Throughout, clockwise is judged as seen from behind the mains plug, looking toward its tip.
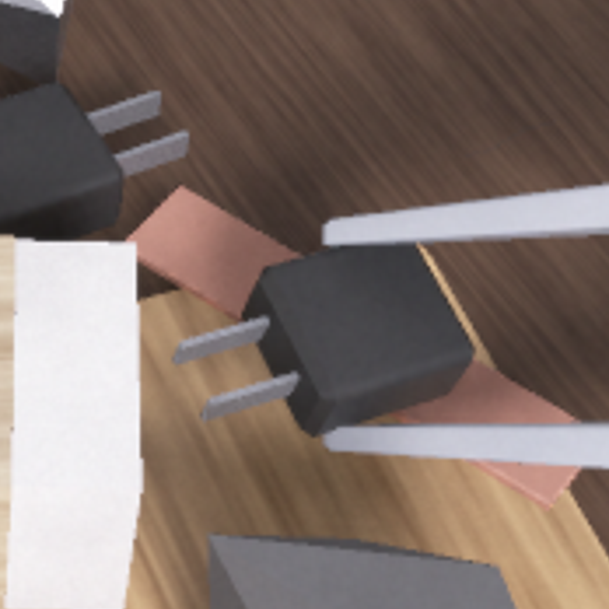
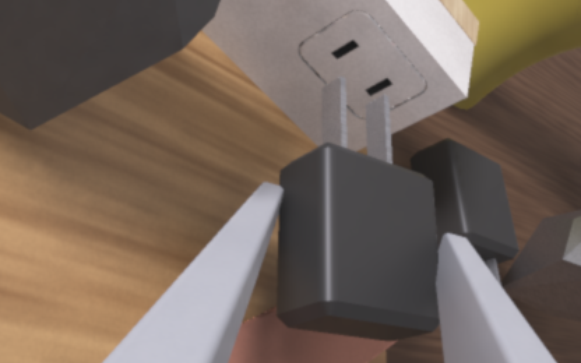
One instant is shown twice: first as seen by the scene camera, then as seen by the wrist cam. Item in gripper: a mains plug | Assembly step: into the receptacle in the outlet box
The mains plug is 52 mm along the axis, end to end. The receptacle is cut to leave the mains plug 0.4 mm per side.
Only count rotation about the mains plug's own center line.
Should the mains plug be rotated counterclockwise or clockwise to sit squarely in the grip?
Counterclockwise
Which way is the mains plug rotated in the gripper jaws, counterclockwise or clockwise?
Clockwise
